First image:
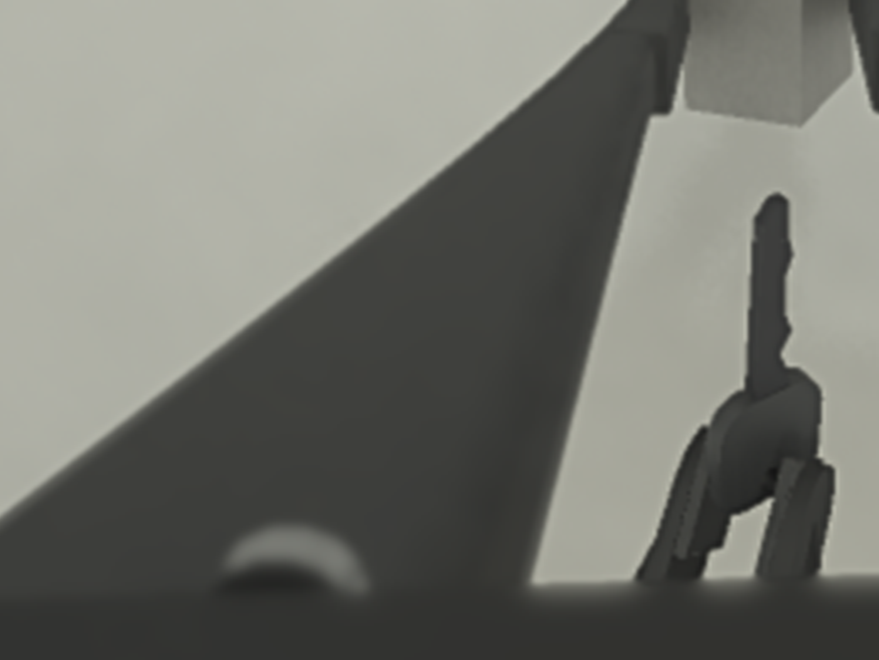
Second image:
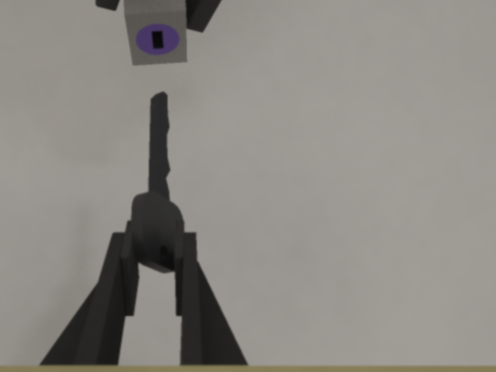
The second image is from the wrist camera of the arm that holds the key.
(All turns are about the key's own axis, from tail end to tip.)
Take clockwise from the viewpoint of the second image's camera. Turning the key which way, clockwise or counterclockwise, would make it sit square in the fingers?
Clockwise

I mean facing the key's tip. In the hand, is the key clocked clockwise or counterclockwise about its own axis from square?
Clockwise

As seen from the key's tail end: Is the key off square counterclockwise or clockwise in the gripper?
Counterclockwise

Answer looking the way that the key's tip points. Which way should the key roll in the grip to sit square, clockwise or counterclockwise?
Clockwise
